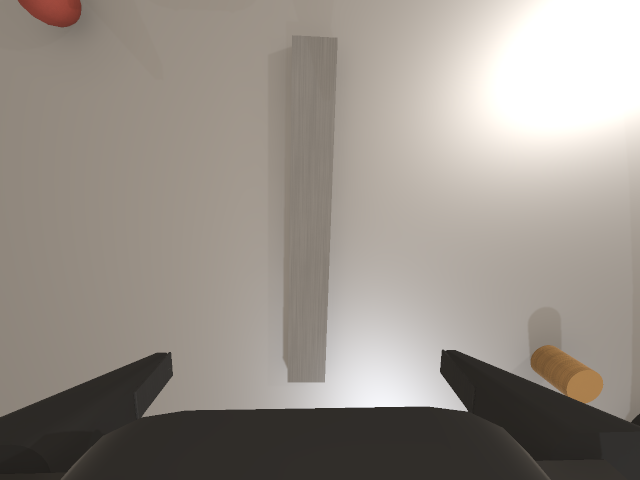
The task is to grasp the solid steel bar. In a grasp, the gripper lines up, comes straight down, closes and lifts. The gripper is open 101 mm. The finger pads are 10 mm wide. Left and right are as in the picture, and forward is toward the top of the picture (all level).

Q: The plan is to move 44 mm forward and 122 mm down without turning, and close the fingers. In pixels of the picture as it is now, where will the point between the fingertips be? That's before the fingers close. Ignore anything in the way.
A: (309, 218)

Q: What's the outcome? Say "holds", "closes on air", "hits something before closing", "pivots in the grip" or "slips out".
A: holds
